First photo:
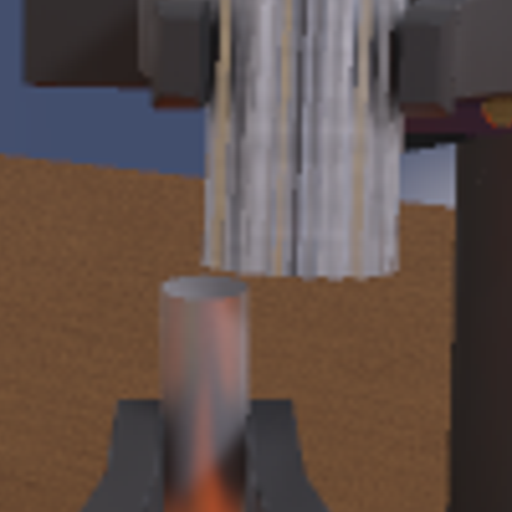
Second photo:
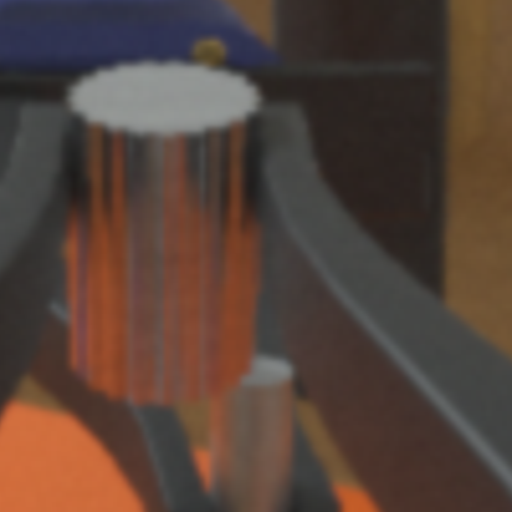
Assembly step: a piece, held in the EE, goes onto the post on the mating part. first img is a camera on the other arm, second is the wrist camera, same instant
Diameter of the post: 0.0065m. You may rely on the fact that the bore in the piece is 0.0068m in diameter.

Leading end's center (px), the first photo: (298, 268)
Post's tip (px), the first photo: (204, 287)
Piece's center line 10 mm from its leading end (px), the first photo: (303, 133)
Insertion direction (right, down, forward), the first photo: [0.00, 0.96, 0.27]
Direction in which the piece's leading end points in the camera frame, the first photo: [-0.03, 1.00, 0.08]
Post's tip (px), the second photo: (251, 370)
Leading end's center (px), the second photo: (163, 356)
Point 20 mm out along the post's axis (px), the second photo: (254, 121)
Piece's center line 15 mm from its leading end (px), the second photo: (163, 181)
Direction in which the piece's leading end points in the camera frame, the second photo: [0.00, 0.96, 0.28]
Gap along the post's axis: 0.0015 m
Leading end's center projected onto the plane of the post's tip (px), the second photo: (163, 374)
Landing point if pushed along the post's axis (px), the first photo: (298, 287)
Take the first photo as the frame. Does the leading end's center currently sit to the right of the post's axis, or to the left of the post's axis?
Right
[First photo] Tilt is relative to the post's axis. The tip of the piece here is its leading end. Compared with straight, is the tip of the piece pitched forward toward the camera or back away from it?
The tip is pitched forward toward the camera.
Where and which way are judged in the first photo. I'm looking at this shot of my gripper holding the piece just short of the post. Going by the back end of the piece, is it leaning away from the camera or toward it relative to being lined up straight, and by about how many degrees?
Away from the camera, 11°
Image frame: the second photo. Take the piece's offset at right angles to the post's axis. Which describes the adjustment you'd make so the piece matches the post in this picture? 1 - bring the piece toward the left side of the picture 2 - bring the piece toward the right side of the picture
2
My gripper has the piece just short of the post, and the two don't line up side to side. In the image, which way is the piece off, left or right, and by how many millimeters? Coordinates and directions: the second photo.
Left, 6.9 mm
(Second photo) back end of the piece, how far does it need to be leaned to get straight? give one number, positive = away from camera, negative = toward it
+11°
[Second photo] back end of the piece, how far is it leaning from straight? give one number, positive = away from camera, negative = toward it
-11°
